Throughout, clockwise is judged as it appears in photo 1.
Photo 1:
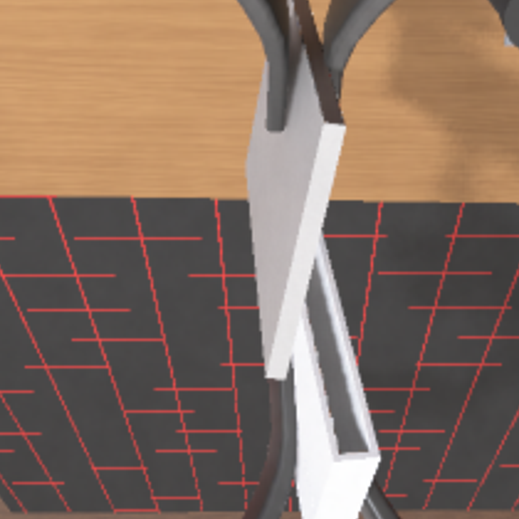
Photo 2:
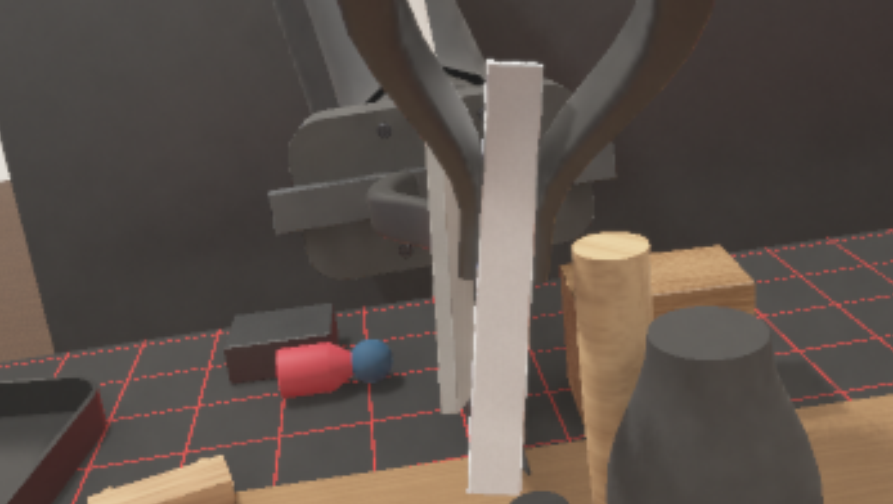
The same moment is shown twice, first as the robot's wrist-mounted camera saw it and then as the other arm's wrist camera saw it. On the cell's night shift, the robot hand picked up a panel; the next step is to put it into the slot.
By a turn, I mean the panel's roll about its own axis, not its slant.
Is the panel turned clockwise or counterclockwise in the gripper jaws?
Counterclockwise
